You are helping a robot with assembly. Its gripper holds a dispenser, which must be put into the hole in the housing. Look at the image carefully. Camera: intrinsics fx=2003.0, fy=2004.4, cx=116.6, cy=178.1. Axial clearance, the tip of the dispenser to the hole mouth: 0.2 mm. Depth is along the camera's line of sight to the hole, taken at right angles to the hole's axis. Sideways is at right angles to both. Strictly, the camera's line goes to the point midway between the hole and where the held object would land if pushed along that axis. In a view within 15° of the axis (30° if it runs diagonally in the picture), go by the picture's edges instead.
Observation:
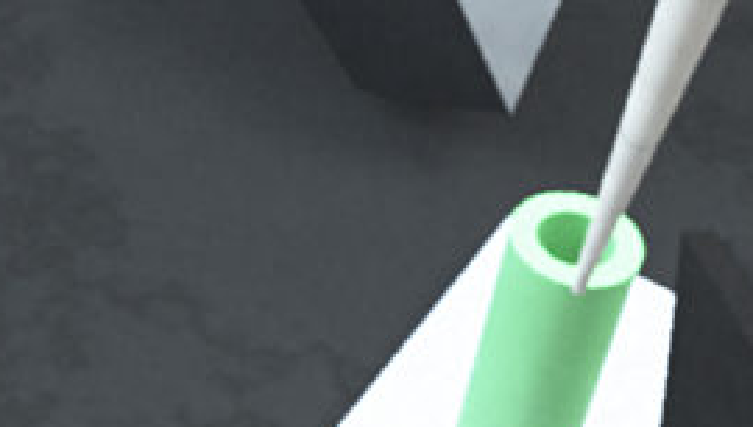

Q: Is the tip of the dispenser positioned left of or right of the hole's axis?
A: Right
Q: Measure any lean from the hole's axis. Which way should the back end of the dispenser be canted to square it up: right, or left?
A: It should be canted left.
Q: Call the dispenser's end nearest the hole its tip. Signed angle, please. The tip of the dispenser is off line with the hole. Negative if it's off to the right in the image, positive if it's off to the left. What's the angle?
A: 3°
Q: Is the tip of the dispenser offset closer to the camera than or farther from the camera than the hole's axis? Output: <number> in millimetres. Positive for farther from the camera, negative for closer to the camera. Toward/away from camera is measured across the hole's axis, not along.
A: -6.6
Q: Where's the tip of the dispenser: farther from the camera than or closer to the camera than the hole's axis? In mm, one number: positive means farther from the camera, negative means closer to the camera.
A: -6.6
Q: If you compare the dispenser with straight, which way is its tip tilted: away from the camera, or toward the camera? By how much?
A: Toward the camera, 3 degrees
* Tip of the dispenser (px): [578, 289]
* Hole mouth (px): [576, 238]
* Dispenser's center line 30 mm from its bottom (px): [685, 18]
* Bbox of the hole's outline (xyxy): [535, 211, 616, 267]
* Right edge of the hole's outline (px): [615, 250]
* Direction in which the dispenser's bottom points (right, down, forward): [-0.13, 0.74, 0.66]
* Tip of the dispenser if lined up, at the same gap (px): [576, 237]
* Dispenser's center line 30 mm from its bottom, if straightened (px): [662, 22]
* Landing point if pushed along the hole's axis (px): [577, 291]
